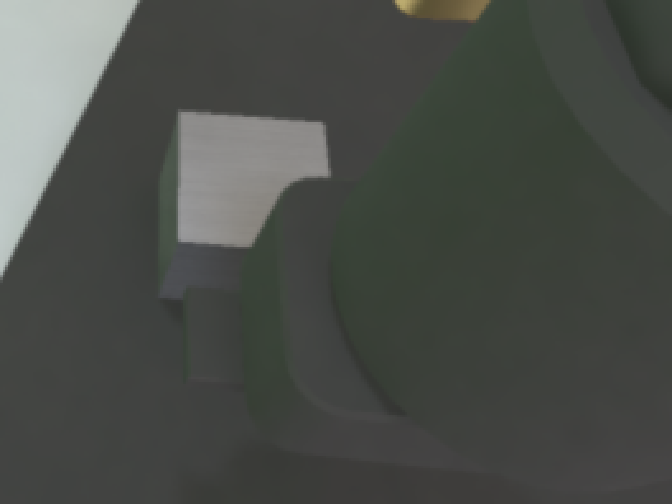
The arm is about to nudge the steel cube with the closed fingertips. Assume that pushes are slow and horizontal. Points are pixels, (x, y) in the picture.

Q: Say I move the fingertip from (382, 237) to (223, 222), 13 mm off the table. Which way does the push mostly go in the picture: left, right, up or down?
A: left

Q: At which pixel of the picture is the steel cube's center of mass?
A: (237, 213)

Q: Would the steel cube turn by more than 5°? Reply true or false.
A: false
